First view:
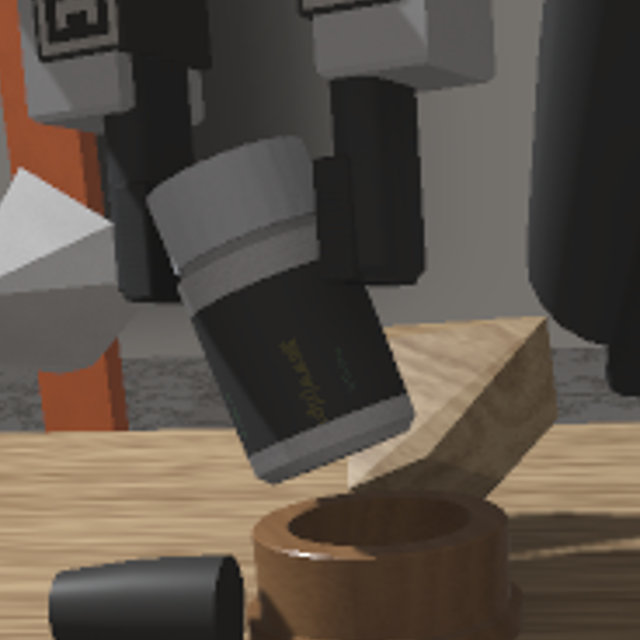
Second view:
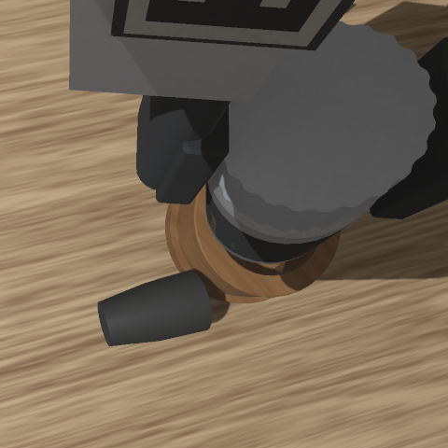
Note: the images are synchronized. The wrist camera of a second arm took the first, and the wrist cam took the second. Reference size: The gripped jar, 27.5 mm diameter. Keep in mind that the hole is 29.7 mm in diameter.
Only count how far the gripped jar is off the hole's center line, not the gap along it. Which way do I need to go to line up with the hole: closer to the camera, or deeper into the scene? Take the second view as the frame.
Deeper into the scene.
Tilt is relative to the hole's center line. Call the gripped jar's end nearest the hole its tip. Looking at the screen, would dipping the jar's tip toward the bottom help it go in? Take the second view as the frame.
No
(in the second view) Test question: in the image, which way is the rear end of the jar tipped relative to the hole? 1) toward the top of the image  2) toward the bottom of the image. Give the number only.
1
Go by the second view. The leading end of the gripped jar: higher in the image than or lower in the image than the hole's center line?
Higher
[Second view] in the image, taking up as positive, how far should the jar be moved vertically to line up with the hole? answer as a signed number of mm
-2.9 mm
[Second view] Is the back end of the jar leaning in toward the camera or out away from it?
toward
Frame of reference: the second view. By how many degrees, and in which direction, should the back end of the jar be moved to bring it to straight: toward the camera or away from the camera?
20.3°, away from the camera
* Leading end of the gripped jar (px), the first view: (341, 457)
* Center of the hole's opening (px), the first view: (380, 520)
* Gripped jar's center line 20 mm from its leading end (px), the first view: (292, 339)
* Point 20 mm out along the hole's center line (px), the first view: (372, 395)
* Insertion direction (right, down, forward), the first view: [0.04, 0.94, 0.35]
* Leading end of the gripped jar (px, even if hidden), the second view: (266, 207)
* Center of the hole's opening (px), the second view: (269, 218)
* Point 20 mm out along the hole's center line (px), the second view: (321, 203)
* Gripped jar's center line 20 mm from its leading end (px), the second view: (280, 181)
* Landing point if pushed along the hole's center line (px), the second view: (245, 215)
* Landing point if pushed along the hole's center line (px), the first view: (345, 516)
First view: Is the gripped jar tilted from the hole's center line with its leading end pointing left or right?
Right
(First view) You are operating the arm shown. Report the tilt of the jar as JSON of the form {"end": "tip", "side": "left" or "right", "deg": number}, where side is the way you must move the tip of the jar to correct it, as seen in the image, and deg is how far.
{"end": "tip", "side": "left", "deg": 18.3}
